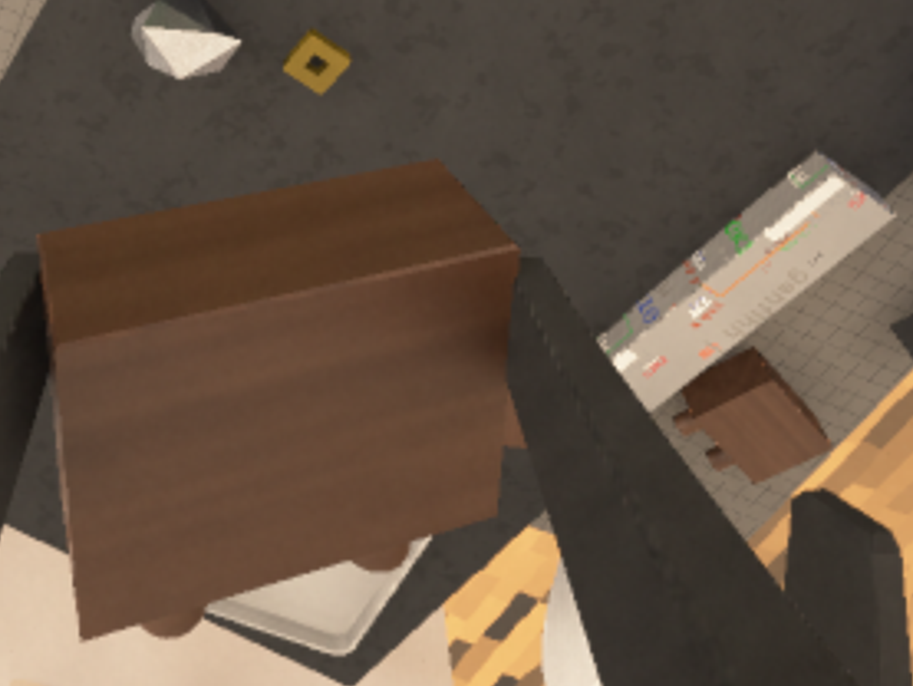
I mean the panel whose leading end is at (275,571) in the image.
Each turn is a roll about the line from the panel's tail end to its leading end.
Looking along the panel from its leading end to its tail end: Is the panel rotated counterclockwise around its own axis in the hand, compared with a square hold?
No
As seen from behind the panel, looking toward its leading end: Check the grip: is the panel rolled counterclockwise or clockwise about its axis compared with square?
Counterclockwise
